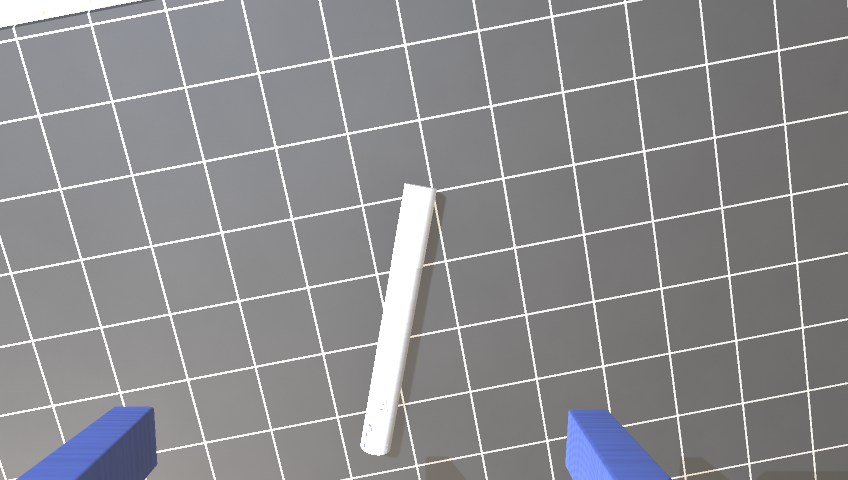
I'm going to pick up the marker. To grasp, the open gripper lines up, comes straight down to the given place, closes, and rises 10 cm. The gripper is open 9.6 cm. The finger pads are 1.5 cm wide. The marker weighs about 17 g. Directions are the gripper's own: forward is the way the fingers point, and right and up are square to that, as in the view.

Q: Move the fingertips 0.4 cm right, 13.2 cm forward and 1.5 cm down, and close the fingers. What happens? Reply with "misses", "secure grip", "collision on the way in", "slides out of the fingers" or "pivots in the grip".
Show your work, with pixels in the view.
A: Open fingertips: (297, 324) and (494, 326)
Their height above the table: 2.1 cm
Way in: clear.
Between the pads: nothing. They close 0.5 cm short of it.
Answer: misses
